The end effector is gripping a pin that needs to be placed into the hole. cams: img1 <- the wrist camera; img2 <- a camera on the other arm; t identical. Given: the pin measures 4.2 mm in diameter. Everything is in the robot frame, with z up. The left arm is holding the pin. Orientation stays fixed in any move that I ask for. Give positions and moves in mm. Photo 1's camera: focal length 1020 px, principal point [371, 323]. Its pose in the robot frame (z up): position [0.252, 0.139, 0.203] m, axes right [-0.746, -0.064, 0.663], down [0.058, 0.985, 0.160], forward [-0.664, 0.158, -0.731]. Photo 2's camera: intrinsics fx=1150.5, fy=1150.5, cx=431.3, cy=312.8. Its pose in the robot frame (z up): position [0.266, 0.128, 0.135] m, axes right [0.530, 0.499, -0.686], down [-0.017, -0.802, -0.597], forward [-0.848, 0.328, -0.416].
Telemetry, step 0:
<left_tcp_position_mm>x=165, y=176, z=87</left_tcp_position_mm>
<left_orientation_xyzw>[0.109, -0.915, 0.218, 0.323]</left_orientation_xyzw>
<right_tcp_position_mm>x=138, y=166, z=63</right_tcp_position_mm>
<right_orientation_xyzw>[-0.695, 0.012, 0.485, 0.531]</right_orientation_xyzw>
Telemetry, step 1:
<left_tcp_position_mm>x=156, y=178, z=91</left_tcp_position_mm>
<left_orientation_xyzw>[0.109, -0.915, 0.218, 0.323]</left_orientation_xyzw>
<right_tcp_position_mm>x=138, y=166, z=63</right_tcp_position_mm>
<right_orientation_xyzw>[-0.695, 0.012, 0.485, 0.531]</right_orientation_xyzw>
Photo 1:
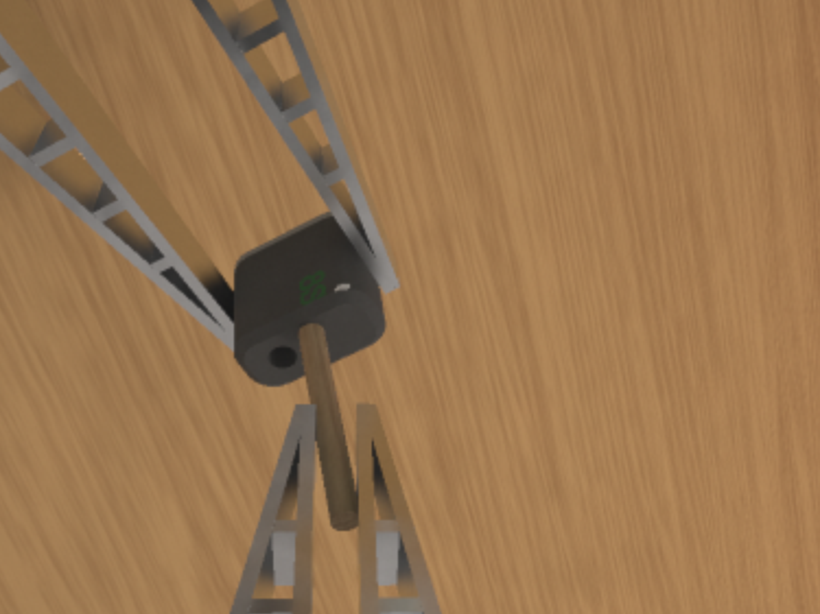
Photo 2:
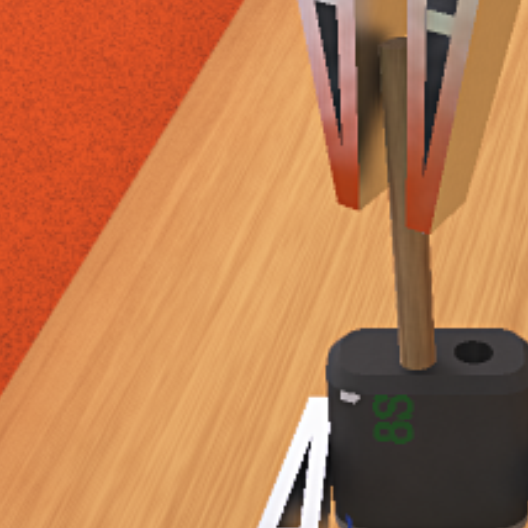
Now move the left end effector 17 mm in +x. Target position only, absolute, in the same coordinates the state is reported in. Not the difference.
x=173, y=178, z=91
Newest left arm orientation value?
[0.109, -0.915, 0.218, 0.323]
